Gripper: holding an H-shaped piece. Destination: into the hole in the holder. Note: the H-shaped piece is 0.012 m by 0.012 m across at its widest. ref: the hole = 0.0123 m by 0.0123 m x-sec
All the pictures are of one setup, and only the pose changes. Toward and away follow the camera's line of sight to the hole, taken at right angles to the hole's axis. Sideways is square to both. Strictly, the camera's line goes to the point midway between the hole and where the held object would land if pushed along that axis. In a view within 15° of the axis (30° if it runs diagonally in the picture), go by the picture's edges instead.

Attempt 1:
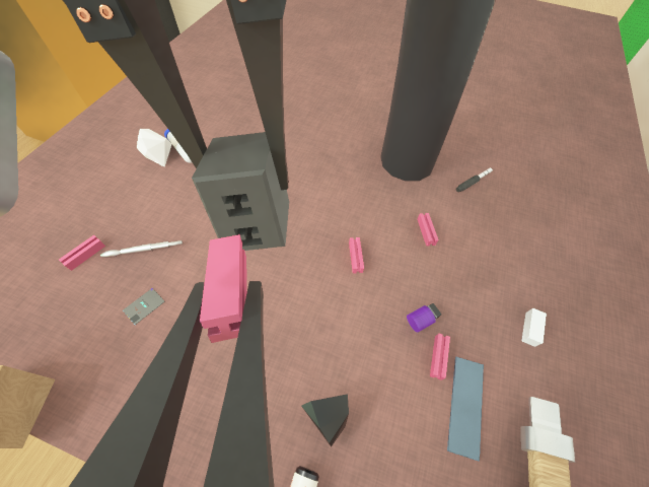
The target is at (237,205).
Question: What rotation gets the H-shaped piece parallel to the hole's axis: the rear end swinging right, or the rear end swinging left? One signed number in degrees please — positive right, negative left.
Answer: -7.5
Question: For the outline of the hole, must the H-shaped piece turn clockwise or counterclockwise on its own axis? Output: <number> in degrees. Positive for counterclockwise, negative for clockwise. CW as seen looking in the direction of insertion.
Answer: 2.4
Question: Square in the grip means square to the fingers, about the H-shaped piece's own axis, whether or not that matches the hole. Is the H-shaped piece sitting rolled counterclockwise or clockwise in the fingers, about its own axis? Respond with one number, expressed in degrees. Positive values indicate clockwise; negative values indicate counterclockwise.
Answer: -5.2
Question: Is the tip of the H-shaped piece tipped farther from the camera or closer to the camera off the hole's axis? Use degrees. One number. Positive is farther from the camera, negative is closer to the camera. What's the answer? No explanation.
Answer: 5.9
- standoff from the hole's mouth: 31.0 mm

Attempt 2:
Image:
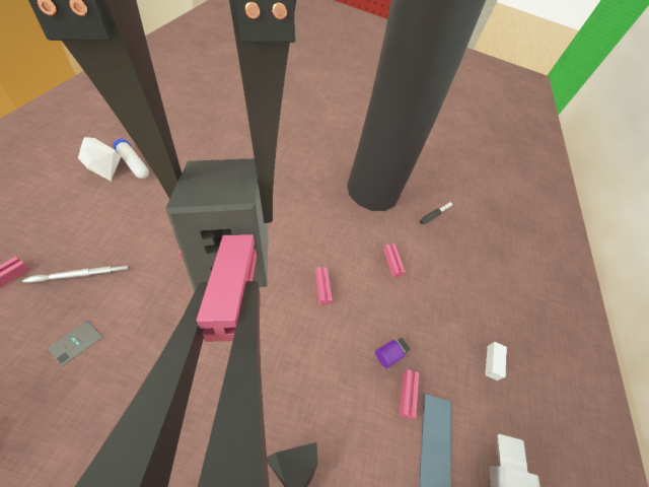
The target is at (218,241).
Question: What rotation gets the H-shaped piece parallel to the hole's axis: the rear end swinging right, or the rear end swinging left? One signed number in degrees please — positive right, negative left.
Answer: 4.3
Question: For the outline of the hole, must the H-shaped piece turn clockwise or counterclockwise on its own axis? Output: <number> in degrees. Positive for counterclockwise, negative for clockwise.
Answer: 0.0
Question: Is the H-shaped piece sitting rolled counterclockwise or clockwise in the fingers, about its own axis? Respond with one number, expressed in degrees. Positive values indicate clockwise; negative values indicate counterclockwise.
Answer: 0.0
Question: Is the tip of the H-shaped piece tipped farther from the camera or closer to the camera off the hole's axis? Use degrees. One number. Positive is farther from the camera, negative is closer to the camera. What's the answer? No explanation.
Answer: -4.5
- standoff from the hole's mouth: 3.6 mm

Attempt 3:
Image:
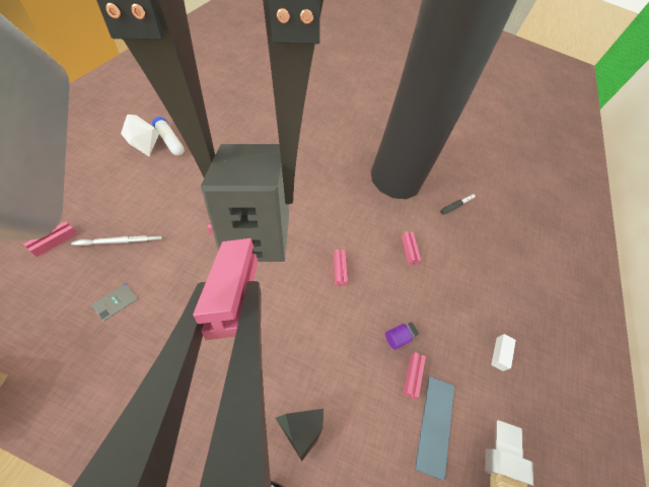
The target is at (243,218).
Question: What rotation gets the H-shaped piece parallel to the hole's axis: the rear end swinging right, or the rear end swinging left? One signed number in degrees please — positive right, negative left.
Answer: 2.1
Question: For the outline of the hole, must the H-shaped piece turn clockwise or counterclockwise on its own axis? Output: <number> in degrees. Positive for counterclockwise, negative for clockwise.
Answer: -7.5
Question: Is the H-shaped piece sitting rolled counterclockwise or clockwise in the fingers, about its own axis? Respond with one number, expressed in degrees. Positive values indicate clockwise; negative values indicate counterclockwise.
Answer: -7.5
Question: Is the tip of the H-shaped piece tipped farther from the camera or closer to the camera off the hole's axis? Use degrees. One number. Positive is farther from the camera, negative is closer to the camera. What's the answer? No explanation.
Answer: 7.3
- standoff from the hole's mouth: 24.0 mm

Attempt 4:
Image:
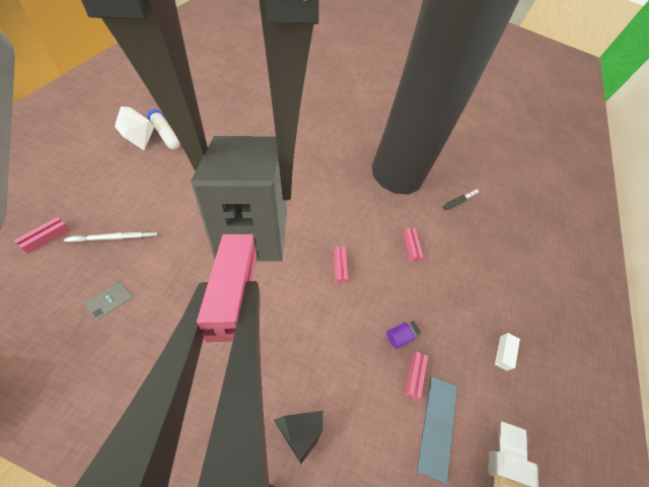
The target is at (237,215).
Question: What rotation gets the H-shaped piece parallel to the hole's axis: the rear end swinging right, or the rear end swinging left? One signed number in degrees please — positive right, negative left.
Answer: -0.3
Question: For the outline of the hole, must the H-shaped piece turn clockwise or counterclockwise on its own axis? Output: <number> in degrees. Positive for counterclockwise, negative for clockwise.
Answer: 0.0
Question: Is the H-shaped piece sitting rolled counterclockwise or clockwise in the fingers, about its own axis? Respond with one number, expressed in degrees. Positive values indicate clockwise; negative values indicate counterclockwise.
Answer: 0.0
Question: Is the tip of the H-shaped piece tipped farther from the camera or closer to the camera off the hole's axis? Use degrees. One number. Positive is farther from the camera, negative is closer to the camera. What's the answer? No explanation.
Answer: -0.7
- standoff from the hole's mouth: 16.5 mm
